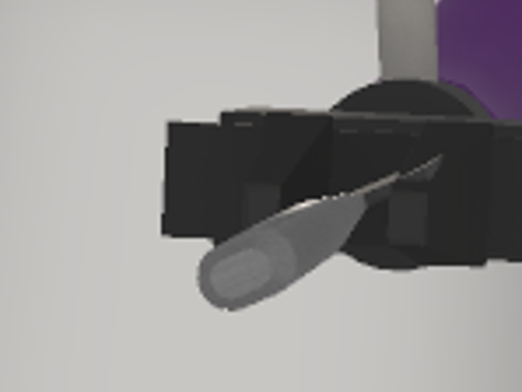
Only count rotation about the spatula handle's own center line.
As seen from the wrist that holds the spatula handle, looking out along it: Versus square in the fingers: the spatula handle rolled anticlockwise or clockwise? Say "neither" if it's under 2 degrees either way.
clockwise
